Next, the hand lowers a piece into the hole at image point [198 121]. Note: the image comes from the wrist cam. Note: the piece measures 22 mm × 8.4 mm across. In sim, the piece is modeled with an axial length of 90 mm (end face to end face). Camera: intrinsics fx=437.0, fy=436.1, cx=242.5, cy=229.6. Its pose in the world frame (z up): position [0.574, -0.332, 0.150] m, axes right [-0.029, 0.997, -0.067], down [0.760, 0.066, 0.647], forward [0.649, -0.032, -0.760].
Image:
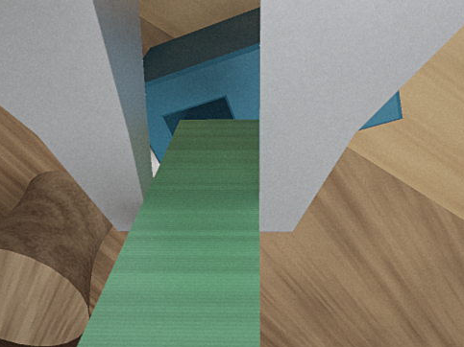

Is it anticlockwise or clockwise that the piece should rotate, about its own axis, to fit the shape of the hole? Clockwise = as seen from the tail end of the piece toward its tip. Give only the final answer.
anticlockwise

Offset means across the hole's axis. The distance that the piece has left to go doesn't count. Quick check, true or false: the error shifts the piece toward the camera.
True

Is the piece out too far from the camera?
No

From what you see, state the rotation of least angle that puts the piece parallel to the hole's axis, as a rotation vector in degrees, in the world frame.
[2, 7, 0]

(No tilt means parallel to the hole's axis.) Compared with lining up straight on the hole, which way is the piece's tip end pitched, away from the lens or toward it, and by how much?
Away from the lens, 8°

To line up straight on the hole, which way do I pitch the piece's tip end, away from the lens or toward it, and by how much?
Toward the lens, 8°

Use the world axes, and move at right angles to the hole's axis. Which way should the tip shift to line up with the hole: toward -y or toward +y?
-y

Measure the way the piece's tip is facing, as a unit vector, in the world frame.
[0.13, -0.03, -0.99]
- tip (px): (220, 133)
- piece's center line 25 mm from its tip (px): (212, 172)
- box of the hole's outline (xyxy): [162, 98, 235, 143]
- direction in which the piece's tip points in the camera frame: [0.03, -0.55, 0.84]
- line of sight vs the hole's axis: 28°
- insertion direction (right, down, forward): [0.07, -0.65, 0.76]
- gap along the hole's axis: 36.5 mm
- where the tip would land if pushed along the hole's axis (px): (231, 83)
